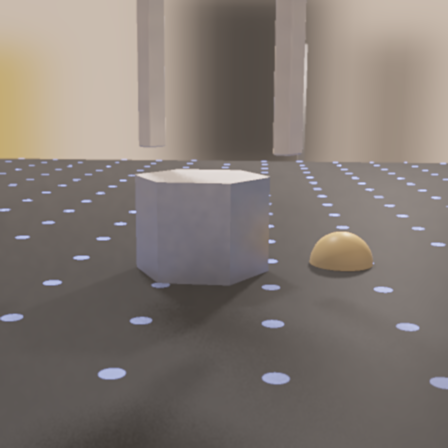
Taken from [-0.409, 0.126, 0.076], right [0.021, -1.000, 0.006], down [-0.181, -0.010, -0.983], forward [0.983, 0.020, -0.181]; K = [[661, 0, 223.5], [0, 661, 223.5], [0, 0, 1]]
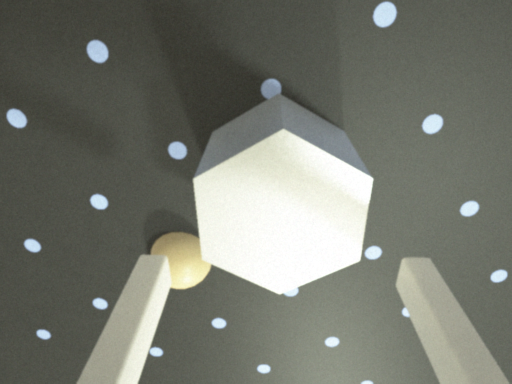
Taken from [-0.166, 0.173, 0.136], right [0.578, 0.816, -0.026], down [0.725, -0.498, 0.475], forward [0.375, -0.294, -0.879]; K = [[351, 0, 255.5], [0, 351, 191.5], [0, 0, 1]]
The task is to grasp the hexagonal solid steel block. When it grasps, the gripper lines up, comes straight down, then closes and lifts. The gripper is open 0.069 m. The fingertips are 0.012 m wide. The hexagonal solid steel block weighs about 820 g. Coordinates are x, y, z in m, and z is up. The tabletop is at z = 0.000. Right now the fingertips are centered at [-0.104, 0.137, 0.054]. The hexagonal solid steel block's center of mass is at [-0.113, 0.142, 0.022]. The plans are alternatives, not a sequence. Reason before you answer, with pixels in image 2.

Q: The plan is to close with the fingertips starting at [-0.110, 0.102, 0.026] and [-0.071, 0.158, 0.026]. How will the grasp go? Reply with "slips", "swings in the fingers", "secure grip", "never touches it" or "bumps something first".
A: Open fingertips: [197, 250] and [372, 251]
Their height above the table: 0.026 m
Way in: clear.
The fingers overlap it by 0.018 m from their tips.
They meet a corner or a slope.
That's too steep for friction to hold.
Answer: slips

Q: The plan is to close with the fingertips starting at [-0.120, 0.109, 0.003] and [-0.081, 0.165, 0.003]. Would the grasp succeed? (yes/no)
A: Open fingertips: [204, 196] and [363, 197]
Their height above the table: 0.003 m
Way in: clear.
The fingers overlap it by 0.040 m from their tips.
Width at the pads: 0.053 m
Once gripped, the pads press on it head-on.
Weight: about 820 g
Center of mass: [279, 190], 0.014 m horizontally from the middle of where it's gripped
The pads can hold that.
Answer: yes

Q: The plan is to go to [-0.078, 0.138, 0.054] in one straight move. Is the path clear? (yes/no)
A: Path of the gripper's tip: [282, 270] to [329, 319]
Height above the table: 0.054 m to 0.054 m
Nothing is in the way.
Answer: yes

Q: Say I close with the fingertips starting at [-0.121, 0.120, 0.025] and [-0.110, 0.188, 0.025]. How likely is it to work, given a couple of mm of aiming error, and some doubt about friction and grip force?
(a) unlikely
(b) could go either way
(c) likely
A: Open fingertips: [217, 208] and [400, 130]
Their height above the table: 0.025 m
Way in: a finger hits the hexagonal solid steel block at [201, 254].
Answer: a

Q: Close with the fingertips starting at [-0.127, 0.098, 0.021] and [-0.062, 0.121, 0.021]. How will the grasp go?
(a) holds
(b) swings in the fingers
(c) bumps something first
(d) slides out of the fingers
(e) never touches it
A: Open fingertips: [165, 217] and [301, 296]
Their height above the table: 0.021 m
Way in: clear.
Between the pads: nothing. They close 0.003 m to the side of it.
Answer: e

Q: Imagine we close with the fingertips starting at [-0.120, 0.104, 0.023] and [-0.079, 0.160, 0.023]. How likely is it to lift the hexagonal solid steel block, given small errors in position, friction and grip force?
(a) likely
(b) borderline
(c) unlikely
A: Open fingertips: [188, 227] and [365, 231]
Their height above the table: 0.023 m
Way in: clear.
The fingers overlap it by 0.020 m from their tips.
Width at the pads: 0.052 m
Once gripped, the pads press on it head-on.
Weight: about 820 g
Center of mass: [279, 190], 0.017 m horizontally from the middle of where it's gripped
The pads can hold that.
Answer: a
